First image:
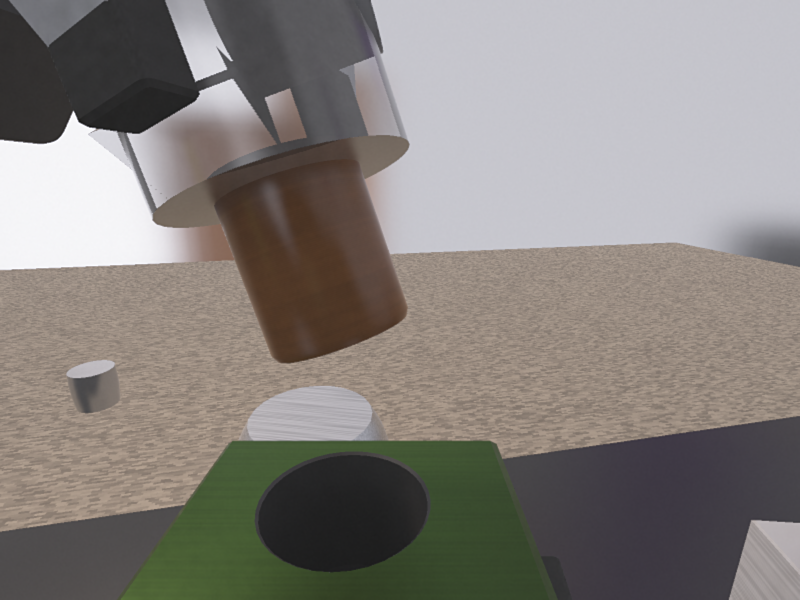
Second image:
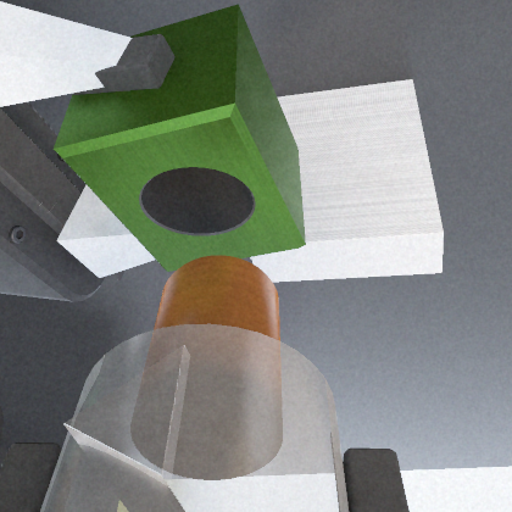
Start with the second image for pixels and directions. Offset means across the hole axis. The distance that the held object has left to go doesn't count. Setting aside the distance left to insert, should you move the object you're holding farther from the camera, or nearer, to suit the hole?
Farther
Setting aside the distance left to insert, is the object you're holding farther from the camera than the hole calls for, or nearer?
Nearer
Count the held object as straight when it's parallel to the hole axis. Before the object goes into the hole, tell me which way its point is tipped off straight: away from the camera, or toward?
Away
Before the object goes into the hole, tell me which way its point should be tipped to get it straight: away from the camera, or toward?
Toward
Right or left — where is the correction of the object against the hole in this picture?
Left
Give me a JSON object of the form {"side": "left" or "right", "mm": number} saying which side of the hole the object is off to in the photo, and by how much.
{"side": "right", "mm": 5.6}
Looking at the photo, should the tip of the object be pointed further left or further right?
It should be pointed further left.
